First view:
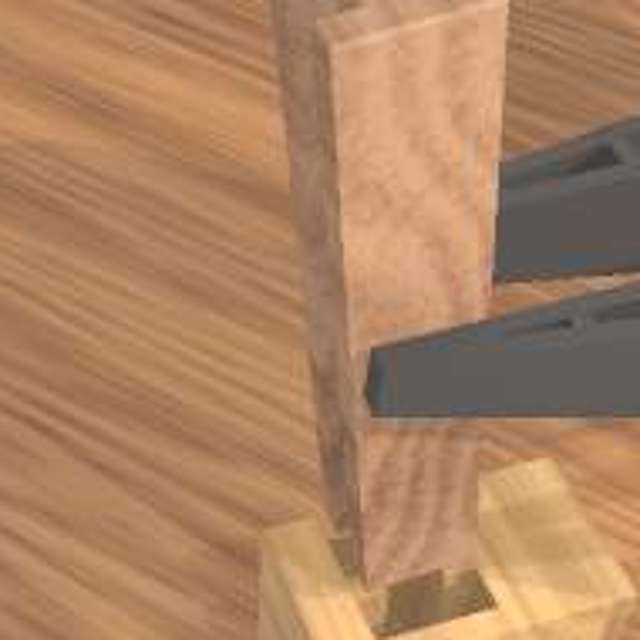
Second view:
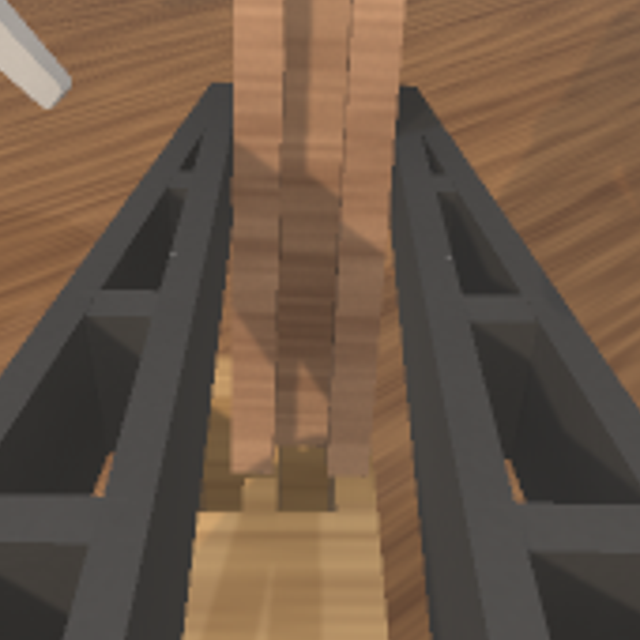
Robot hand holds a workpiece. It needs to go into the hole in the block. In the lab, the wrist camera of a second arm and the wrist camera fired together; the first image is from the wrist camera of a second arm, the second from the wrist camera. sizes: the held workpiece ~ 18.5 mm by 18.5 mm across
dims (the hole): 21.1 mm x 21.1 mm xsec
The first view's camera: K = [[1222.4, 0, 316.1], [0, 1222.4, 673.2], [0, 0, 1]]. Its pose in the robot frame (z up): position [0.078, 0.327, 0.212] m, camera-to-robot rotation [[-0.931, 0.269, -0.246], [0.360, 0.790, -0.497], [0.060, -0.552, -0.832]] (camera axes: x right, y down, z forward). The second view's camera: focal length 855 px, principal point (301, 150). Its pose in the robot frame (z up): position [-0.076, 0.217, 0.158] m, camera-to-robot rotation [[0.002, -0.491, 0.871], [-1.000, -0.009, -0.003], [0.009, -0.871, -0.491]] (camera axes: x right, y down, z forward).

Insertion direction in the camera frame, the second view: [-0.01, 0.87, 0.49]
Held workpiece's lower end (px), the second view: (300, 431)
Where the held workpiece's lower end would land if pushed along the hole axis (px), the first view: (396, 548)
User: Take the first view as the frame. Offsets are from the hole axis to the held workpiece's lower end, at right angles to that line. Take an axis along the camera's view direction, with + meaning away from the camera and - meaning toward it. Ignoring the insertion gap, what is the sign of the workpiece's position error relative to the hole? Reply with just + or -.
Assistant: +
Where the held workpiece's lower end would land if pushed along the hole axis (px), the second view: (300, 449)
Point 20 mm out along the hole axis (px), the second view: (260, 347)
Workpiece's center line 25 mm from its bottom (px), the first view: (396, 424)
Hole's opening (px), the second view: (262, 450)
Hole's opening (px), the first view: (411, 573)
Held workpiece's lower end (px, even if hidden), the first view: (399, 533)
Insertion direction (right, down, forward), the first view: [-0.06, 0.55, 0.83]
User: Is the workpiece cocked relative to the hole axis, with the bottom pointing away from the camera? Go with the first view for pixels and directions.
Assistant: Yes
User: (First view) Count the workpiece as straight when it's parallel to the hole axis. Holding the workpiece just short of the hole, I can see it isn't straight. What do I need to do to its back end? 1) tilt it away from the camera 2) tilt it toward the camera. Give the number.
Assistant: 1
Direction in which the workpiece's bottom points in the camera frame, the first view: [0.07, 0.53, 0.85]
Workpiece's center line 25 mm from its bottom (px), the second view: (306, 281)
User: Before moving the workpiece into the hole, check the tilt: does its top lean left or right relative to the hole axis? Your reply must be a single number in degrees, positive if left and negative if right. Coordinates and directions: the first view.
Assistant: 7
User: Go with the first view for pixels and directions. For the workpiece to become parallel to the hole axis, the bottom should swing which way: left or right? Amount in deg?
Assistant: 7° left
